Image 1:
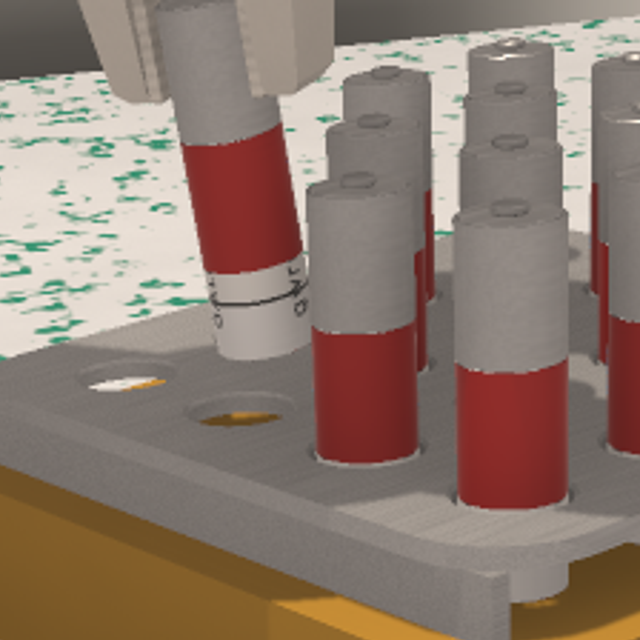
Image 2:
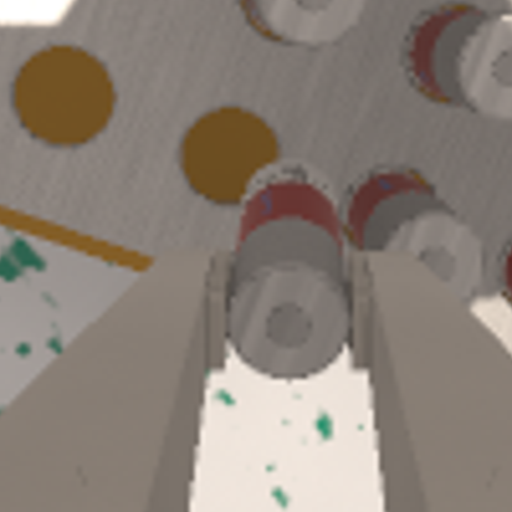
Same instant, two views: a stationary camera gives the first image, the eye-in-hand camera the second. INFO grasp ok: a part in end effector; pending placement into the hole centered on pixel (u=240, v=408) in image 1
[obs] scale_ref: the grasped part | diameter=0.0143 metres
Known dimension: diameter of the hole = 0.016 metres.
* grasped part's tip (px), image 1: (268, 343)
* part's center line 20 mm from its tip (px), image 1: (244, 209)
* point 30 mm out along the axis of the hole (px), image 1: (229, 209)
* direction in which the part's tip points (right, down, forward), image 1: [0.21, 0.88, 0.43]
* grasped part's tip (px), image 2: (290, 204)
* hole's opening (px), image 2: (230, 157)
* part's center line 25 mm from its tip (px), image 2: (289, 255)
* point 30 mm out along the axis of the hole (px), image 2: (236, 186)
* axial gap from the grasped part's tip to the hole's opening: 0.0123 m
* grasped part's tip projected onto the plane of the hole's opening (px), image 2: (284, 191)
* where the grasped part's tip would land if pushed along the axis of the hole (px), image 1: (272, 425)
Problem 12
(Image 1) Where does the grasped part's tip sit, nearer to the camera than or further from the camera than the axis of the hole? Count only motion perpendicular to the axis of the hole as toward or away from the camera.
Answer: nearer
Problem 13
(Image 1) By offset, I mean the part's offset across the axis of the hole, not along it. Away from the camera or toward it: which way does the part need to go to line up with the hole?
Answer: away
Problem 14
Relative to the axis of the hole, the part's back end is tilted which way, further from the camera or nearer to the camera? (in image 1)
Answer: nearer
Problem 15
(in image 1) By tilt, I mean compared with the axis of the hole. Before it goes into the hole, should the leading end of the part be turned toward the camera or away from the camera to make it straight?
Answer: toward
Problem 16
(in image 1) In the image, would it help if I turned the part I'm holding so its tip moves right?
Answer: No
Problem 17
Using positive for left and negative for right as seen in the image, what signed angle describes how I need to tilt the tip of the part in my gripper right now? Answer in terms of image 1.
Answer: 7°
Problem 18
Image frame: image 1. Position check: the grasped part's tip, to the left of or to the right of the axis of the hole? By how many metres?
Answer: 0.0046 m right
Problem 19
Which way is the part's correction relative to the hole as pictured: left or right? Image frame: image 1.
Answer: Left
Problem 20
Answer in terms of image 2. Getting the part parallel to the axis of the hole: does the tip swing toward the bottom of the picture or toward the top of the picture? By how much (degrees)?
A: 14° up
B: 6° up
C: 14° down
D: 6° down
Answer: D
